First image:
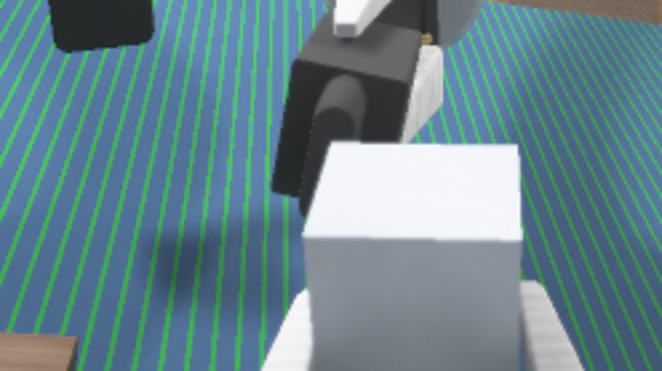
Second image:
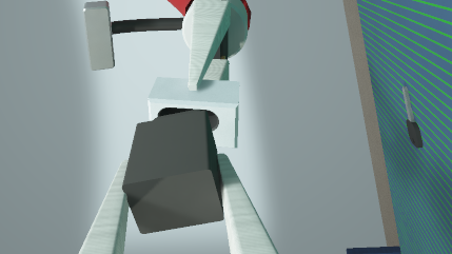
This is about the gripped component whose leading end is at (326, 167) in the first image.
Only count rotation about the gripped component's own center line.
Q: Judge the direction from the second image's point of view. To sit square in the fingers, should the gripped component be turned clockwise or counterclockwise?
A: Clockwise
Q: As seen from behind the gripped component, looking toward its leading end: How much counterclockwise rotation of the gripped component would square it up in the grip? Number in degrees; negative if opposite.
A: -12
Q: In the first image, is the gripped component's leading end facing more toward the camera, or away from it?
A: Toward
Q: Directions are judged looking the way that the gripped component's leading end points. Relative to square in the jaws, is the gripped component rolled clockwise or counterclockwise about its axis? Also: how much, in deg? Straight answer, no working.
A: Counterclockwise, 12 deg
